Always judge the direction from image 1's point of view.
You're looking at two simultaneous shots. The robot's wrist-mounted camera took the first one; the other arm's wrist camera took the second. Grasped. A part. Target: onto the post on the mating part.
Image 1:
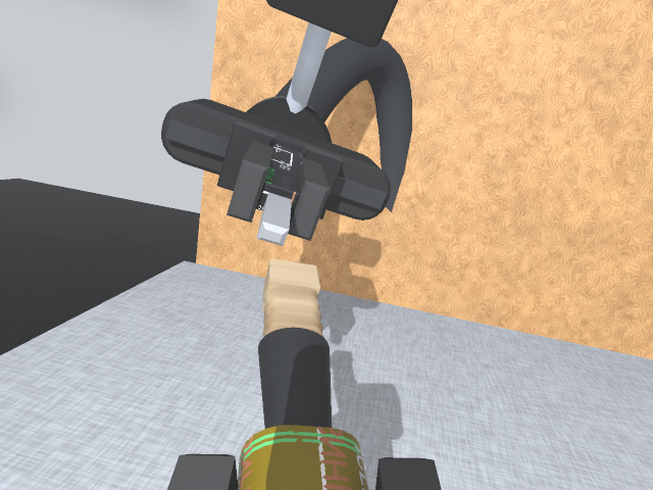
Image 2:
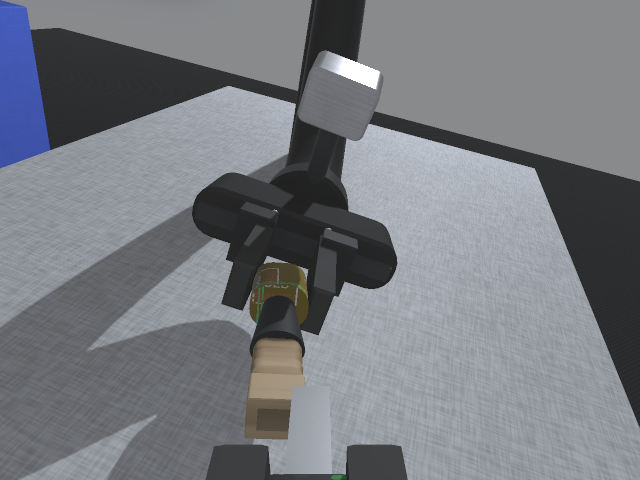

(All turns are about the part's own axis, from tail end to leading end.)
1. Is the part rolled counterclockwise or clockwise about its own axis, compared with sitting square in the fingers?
clockwise
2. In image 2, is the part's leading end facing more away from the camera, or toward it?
toward
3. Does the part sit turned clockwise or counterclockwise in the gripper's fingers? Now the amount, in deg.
clockwise, 13°
